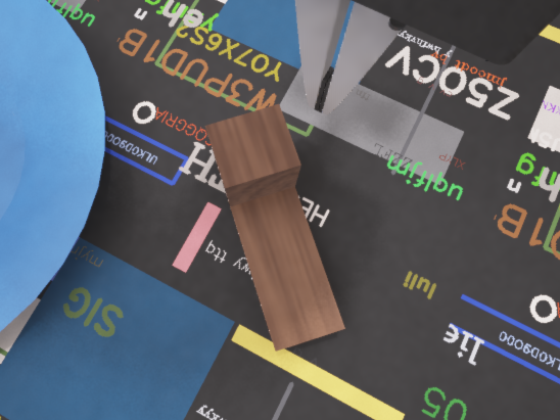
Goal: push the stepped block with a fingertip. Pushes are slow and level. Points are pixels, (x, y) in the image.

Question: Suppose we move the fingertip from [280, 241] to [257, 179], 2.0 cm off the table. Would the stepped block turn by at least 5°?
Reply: No.
